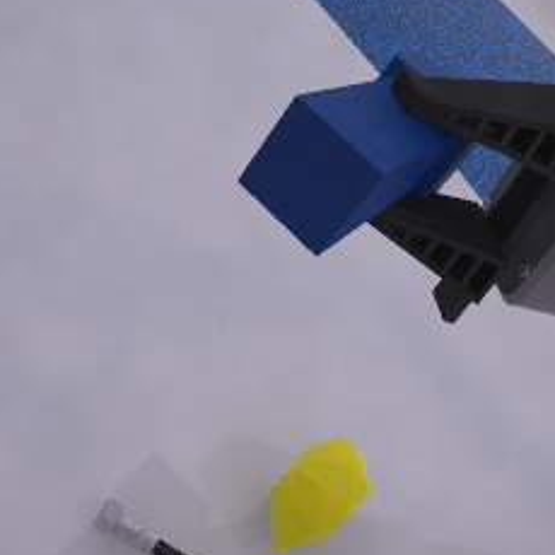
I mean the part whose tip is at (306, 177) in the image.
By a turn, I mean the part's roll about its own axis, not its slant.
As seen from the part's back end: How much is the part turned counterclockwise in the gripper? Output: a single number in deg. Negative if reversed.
7.0
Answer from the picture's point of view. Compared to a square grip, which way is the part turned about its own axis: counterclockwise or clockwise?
Clockwise
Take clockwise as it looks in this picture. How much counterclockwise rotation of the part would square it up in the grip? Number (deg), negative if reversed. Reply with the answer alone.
7.0
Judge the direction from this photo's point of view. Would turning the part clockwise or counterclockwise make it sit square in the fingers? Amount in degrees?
Counterclockwise, 7.0°
